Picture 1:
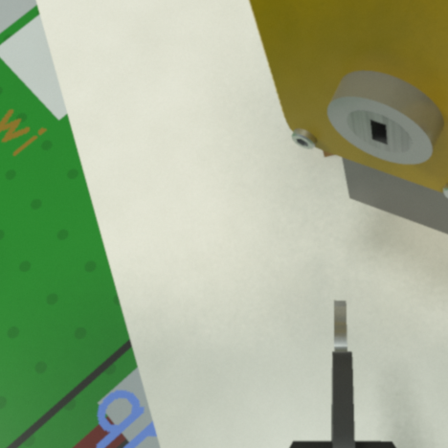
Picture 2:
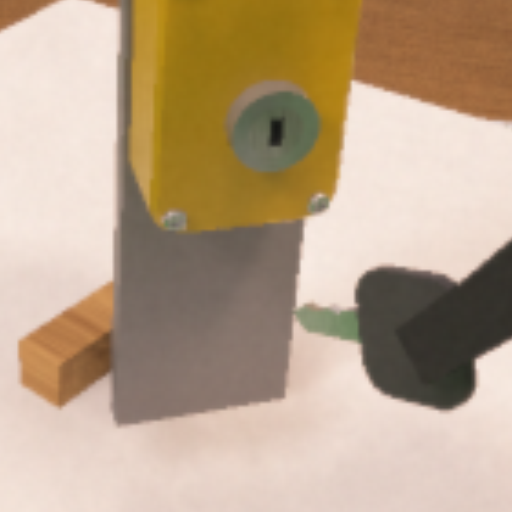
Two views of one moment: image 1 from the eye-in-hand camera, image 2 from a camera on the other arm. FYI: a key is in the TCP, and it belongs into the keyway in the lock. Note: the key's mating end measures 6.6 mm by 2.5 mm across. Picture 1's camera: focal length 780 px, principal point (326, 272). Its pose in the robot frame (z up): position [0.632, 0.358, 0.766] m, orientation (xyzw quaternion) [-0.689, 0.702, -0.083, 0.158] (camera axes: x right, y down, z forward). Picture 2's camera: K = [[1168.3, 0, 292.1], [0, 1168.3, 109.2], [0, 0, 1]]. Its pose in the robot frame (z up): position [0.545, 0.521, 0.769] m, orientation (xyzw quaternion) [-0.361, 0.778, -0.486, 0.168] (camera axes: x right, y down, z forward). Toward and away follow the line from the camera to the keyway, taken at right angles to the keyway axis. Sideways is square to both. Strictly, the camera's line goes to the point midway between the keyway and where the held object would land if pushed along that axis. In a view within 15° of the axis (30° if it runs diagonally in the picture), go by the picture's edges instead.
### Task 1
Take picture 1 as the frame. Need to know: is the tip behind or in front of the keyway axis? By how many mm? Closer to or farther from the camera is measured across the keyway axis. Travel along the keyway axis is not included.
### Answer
behind, 30.3 mm

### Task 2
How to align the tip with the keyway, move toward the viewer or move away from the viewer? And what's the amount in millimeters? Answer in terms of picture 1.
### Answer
toward, 30.3 mm

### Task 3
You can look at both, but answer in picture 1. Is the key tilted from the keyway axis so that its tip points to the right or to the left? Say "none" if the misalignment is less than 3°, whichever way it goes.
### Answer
left

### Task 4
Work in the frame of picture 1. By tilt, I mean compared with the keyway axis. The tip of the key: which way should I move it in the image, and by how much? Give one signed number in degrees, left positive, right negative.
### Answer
-19°

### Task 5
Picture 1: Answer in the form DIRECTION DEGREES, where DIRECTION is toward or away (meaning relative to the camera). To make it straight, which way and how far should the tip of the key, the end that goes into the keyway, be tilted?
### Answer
toward 30

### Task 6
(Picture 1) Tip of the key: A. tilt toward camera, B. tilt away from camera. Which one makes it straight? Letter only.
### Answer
A

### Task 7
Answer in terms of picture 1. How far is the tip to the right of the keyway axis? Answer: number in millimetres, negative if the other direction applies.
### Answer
7.1

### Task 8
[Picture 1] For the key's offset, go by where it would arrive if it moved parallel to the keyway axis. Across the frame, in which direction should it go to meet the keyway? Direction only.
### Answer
left
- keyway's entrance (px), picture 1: (379, 132)
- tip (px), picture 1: (339, 303)
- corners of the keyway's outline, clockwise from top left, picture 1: (370, 119), (386, 124), (387, 144), (372, 139)
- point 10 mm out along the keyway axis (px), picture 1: (356, 179)
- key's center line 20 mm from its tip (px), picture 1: (341, 383)
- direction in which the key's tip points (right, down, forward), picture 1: [0.00, -0.74, 0.67]
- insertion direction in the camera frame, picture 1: [0.41, -0.87, 0.26]
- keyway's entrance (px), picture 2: (276, 132)
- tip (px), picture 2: (299, 312)
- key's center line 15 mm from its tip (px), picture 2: (350, 323)
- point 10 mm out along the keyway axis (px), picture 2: (291, 155)
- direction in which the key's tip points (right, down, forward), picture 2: [-0.69, -0.02, 0.72]
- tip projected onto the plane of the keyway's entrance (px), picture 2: (265, 248)
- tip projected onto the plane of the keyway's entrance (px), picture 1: (385, 204)
